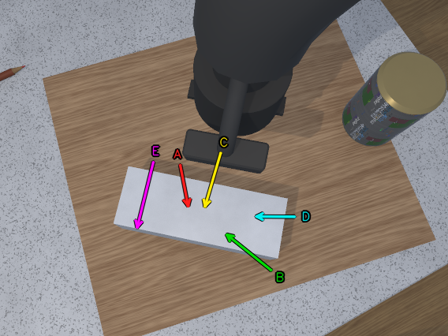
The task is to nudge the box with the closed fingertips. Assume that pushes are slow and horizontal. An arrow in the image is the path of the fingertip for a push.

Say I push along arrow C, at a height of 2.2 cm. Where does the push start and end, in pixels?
From (220, 152) to (205, 206)

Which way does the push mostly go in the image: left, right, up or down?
down

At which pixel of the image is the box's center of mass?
(201, 214)

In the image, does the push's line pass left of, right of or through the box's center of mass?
Through it

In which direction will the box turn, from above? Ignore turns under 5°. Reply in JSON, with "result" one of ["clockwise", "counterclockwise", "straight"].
{"result": "straight"}
